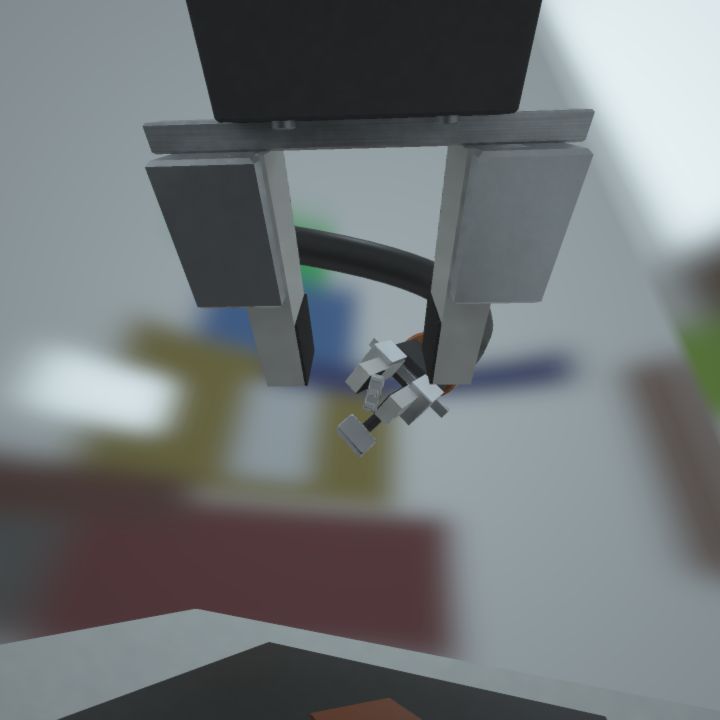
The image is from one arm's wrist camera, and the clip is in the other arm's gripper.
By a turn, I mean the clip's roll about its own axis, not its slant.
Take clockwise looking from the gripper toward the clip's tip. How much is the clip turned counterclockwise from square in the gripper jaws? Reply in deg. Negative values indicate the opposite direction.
-31.5
